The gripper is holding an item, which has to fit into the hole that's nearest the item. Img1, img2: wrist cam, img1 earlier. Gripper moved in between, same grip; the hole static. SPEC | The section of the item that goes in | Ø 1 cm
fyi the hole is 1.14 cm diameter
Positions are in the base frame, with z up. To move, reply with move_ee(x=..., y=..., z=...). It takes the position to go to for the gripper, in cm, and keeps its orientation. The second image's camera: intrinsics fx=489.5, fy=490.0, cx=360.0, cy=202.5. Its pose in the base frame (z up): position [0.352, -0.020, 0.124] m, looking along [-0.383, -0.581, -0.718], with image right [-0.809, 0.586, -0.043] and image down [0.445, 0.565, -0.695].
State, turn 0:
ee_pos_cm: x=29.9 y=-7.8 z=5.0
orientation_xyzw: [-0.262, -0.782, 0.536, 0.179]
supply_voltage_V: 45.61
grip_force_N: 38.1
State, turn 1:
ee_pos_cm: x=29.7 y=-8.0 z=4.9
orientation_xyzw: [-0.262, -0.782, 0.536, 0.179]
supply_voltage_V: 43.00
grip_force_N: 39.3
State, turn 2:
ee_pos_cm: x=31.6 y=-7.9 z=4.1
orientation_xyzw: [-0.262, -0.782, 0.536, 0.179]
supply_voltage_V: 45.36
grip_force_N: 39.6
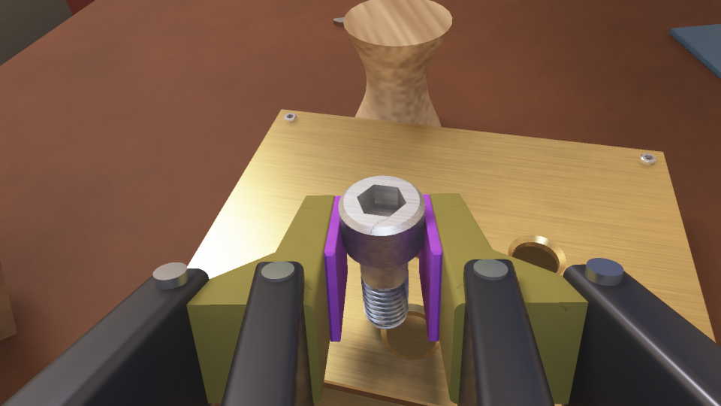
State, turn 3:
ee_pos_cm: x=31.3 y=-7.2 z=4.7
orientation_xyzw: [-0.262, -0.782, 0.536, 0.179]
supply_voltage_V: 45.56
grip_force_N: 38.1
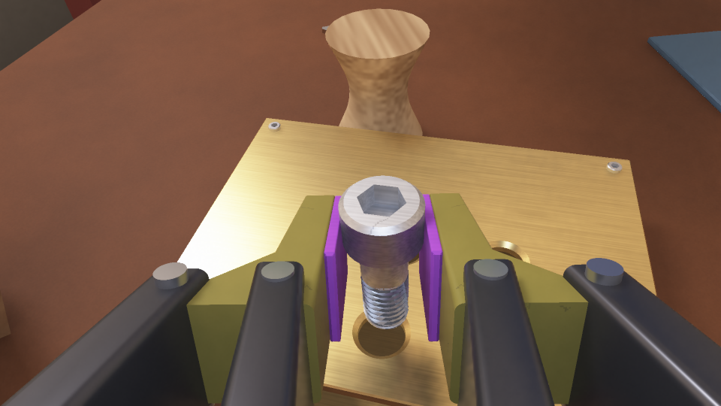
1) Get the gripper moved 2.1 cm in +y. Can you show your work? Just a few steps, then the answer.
Now at x=31.3 y=-7.2 z=4.7
Move by x=0.0 y=2.1 z=0.0
x: 31.3 + 0.0 = 31.3
y: -7.2 + 2.1 = -5.1
z: 4.7 + 0.0 = 4.7
Final answer: move_ee(x=31.3, y=-5.1, z=4.7)
